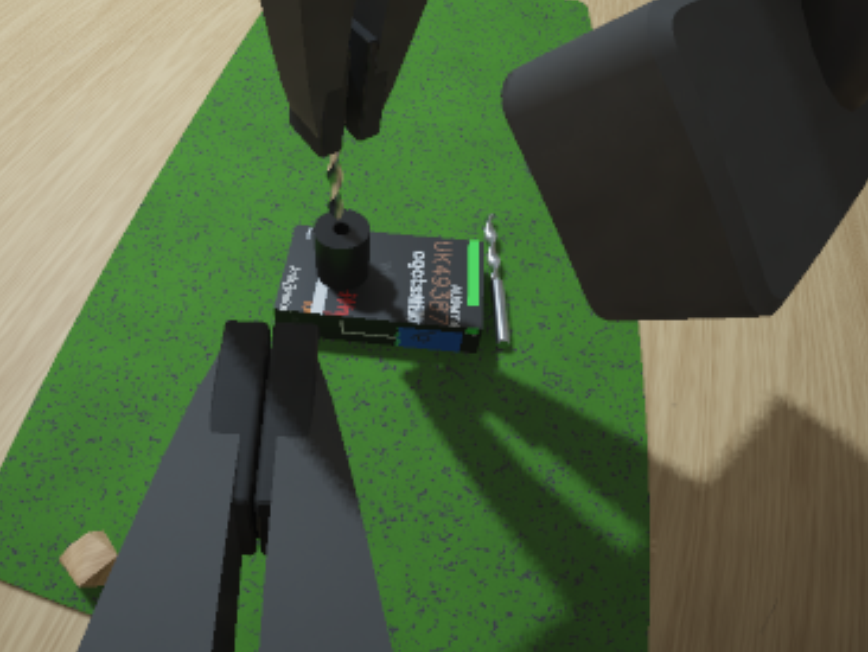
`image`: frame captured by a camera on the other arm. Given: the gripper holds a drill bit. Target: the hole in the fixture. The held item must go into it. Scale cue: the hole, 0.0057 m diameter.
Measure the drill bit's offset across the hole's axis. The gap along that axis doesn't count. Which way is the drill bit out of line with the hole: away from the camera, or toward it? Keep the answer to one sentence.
It is out of line away from the camera.

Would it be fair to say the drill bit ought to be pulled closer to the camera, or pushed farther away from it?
pulled

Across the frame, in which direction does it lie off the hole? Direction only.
left

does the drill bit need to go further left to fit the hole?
no
